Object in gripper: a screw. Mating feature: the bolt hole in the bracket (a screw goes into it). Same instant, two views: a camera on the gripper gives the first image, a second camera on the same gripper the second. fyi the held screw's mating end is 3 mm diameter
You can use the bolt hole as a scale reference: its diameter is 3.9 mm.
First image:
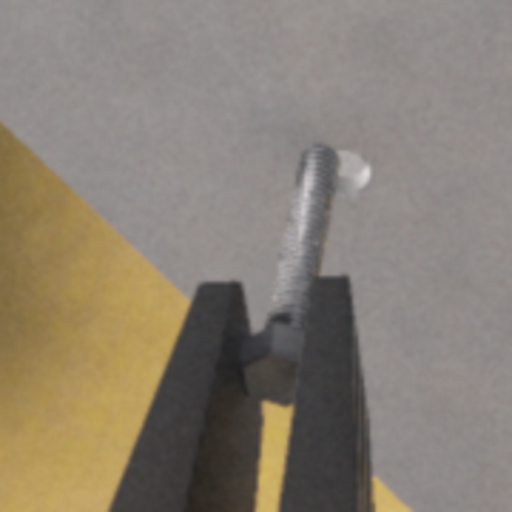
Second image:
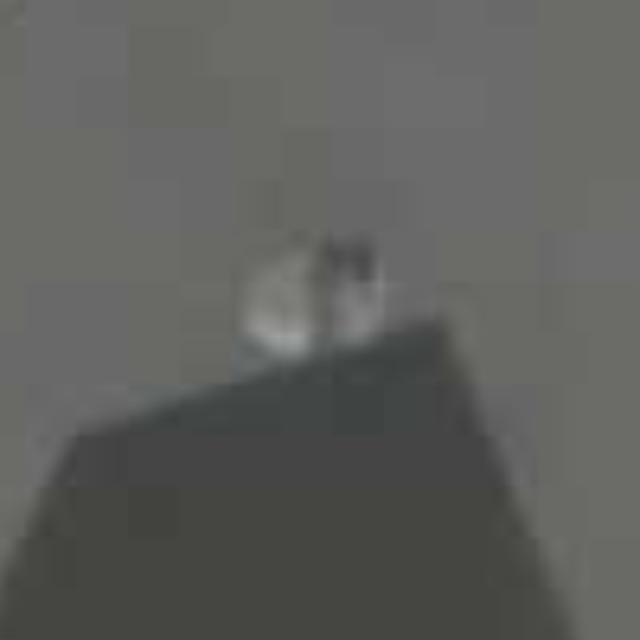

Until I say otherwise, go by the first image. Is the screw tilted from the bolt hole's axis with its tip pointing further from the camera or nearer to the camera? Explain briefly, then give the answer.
Tip at (320, 158)
20 mm back along its center line: (286, 339)
If it were straight, that would be at (300, 330)
The difference has a component of 10.9 px further from the camera
At about 11.78 px/mm, that's 10.9 / 11.78 = 0.9 mm
Its tail end leans asin(0.9 / 20) = 3° that way, so its tip points nearer to the camera
Answer: Nearer
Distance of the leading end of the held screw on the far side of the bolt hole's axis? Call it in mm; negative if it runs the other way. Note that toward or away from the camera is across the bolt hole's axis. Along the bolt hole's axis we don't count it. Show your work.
The first image: tip at (320, 158), bolt hole at (343, 174)
The second image: tip at (352, 273), bolt hole at (293, 307)
Let g be the gap along the axis, d the offset away from the first image's camera, and s the offset to the right in the first image
s ≈ -1.8 mm
In the first image it looks -1.0 mm out along the axis: 0.57 g + 0.82 d + 0.01 s = -1.0
In the second image it looks 2.2 mm across the axis (right is positive): -1.0 d + 0.08 s = 2.2
Solving: g = 1.6 mm, d = -2.3 mm
Answer: -2.3
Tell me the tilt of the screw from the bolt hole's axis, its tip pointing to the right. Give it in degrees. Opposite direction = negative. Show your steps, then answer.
Tip at (320, 158)
20 mm back along its center line: (286, 339)
If it were straight, that would be at (300, 330)
The difference has a component of 13.7 px to the left
At about 15.71 px/mm, that's 13.7 / 15.71 = 0.9 mm
Its tail end leans asin(0.9 / 20) = 3° that way, so its tip points to the right
Answer: 3
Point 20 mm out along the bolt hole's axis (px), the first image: (326, 343)
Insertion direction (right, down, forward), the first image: [-0.10, -0.60, 0.79]
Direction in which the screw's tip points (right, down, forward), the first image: [-0.05, -0.63, 0.77]
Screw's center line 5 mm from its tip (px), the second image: (350, 323)
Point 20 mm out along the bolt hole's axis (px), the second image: (310, 545)
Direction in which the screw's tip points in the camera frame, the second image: [0.02, -0.36, 0.93]
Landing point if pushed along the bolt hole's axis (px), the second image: (350, 255)
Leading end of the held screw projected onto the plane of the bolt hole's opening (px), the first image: (322, 145)
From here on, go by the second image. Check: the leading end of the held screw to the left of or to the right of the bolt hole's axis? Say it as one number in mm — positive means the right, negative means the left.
2.3
